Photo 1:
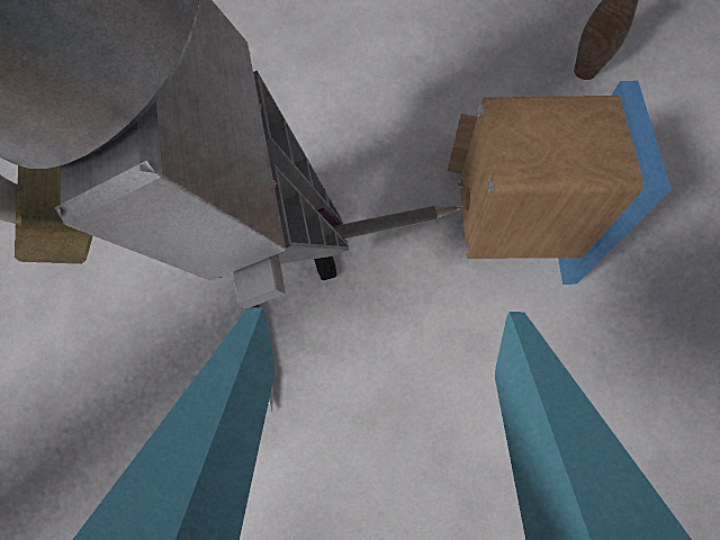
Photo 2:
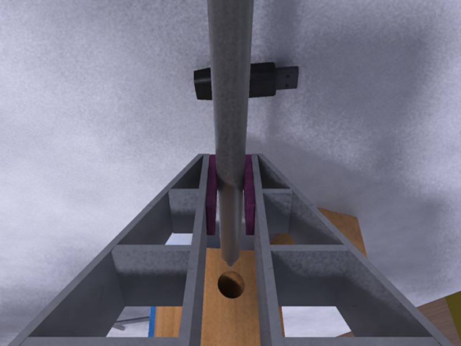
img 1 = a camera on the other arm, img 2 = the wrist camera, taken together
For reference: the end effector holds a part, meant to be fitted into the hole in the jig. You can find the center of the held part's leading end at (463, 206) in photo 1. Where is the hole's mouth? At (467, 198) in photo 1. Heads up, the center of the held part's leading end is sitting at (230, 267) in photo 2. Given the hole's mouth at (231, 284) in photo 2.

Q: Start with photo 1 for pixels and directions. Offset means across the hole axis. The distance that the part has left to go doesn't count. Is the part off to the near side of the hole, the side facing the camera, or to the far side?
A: far
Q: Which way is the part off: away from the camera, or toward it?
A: away
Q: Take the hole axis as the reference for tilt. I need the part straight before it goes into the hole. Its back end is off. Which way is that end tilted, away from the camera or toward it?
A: Toward the camera.
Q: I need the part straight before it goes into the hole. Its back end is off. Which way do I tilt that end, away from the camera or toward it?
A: Away from the camera.
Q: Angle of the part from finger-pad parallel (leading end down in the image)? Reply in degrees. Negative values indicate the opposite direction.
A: 0
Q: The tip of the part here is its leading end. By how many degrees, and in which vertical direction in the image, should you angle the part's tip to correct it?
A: 11° down
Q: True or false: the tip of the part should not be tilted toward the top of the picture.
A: True
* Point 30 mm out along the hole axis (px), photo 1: (409, 199)
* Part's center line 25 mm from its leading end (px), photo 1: (417, 216)
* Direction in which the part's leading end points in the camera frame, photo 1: [0.98, -0.21, 0.07]
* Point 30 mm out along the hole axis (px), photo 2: (250, 257)
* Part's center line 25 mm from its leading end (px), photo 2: (230, 244)
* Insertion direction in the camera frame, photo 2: [-0.23, 0.56, 0.80]
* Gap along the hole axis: 1 mm
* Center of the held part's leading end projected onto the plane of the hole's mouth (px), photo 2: (229, 268)
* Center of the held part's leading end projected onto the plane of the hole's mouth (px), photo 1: (465, 206)
